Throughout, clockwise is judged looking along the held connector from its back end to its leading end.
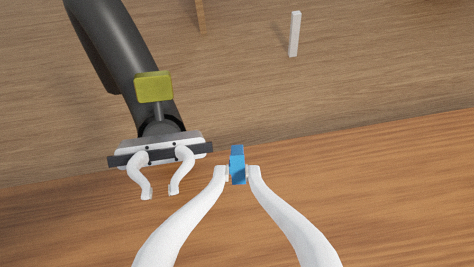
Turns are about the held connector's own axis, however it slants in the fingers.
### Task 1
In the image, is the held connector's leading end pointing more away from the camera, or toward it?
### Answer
away
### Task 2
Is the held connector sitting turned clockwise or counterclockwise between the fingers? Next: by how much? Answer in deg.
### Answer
counterclockwise, 4 degrees
